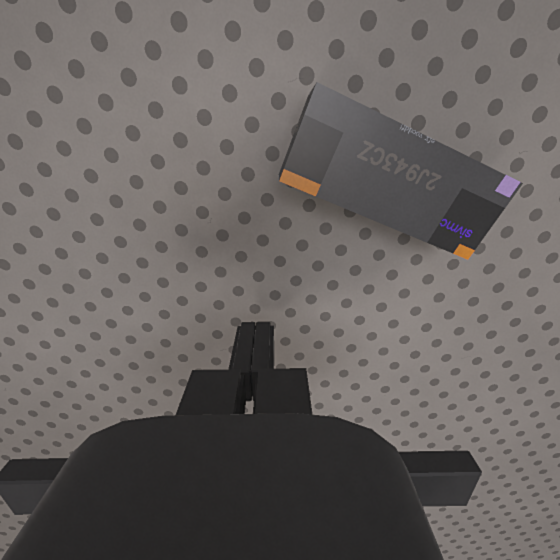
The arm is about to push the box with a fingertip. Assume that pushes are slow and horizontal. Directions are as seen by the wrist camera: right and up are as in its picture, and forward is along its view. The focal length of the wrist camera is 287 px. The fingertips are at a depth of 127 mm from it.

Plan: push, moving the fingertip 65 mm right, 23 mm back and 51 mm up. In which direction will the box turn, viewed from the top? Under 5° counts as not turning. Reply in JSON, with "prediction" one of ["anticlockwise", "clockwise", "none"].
{"prediction": "anticlockwise"}

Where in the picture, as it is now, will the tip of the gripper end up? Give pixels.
(432, 205)
